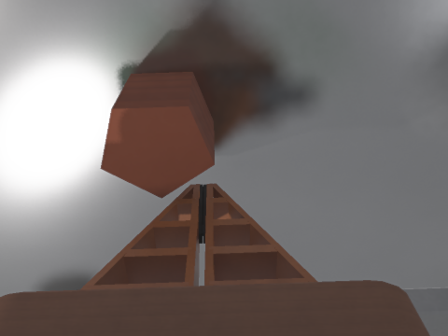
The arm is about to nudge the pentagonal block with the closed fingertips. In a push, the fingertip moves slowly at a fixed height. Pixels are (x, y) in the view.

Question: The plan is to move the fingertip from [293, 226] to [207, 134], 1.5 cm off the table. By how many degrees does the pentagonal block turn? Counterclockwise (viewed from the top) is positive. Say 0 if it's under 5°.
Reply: 20
